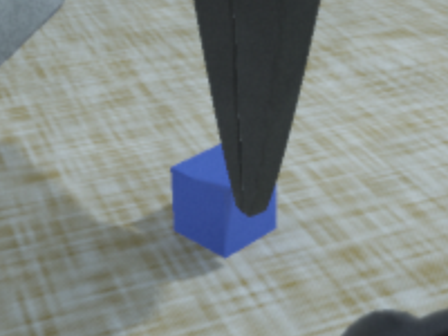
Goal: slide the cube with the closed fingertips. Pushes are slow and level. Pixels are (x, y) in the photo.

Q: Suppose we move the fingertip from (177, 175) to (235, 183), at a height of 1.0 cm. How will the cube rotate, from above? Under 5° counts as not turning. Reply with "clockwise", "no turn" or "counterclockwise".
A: clockwise

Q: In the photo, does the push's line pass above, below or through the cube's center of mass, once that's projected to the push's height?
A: Above it

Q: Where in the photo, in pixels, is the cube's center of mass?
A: (224, 198)
